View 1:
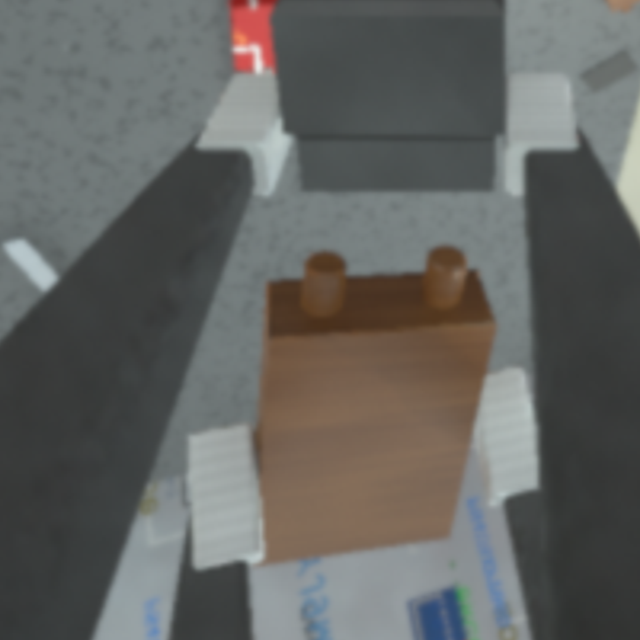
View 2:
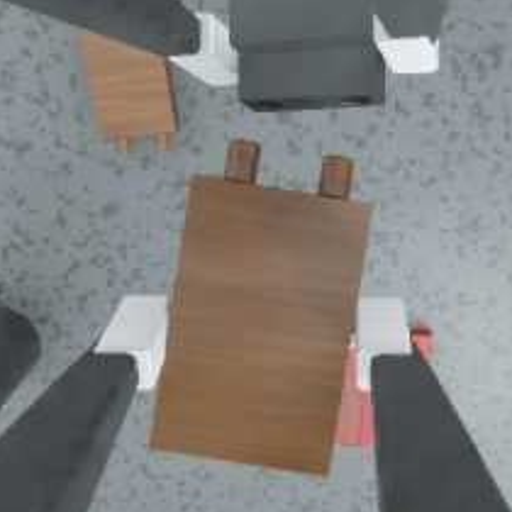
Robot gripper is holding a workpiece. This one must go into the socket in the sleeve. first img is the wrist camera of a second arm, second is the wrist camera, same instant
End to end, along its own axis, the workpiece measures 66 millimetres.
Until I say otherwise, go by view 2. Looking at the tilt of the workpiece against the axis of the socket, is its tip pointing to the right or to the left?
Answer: Right
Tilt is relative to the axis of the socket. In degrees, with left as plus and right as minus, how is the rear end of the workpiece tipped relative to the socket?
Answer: +9°
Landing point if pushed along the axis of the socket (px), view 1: [384, 200]
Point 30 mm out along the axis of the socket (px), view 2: [311, 238]
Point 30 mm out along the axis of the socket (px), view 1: [408, 311]
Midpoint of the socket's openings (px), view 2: [312, 103]
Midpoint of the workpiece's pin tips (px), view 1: [388, 259]
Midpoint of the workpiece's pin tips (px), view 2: [292, 149]
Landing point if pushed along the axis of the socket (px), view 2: [293, 94]
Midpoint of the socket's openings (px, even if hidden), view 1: [401, 172]
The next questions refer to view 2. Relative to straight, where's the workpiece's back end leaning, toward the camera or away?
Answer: It's leaning away from the camera.
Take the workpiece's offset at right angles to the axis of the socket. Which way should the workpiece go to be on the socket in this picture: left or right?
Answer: right
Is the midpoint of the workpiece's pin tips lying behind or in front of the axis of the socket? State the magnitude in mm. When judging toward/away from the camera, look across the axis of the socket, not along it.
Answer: 6.6 mm in front
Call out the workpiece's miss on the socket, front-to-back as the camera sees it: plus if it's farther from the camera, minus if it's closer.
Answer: -6.6 mm
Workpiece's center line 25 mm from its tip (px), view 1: [372, 369]
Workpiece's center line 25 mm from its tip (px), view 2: [273, 266]
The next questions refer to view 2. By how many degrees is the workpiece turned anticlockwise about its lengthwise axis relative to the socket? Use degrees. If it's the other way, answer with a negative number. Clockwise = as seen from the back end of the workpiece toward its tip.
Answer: -15
